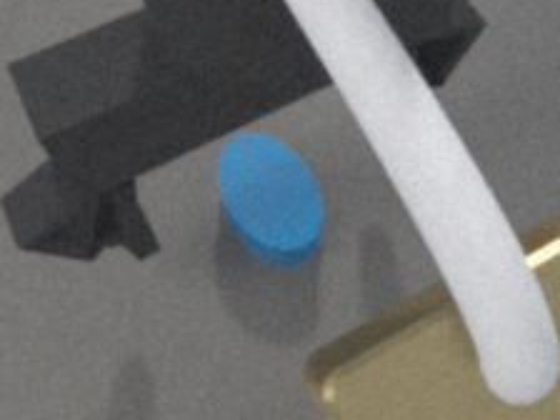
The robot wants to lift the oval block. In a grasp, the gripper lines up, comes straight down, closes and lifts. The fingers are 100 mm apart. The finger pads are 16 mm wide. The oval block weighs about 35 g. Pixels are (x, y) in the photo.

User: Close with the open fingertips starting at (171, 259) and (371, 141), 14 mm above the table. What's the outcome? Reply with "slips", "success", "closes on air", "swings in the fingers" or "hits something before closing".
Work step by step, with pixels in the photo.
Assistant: Way in: clear.
The fingers overlap it by 9 mm from their tips.
Width at the pads: 37 mm
Once gripped, the pads press on it head-on.
Weight: about 35 g
Center of mass: (270, 199), 2 mm horizontally from the middle of where it's gripped
The pads can hold that.
Answer: success
